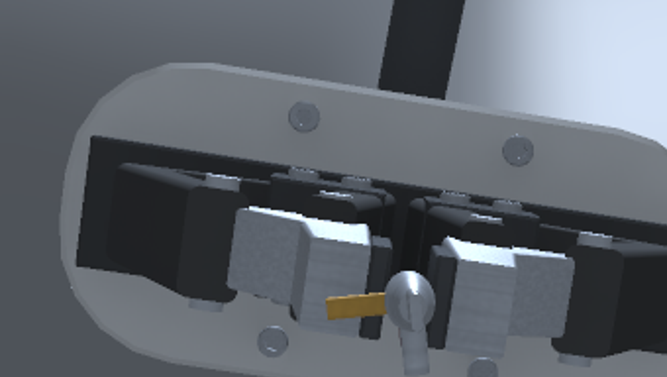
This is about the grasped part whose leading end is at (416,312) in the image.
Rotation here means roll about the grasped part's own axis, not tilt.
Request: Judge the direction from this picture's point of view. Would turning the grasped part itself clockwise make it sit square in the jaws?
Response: Yes
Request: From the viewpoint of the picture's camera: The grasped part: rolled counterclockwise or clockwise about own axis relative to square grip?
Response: Counterclockwise
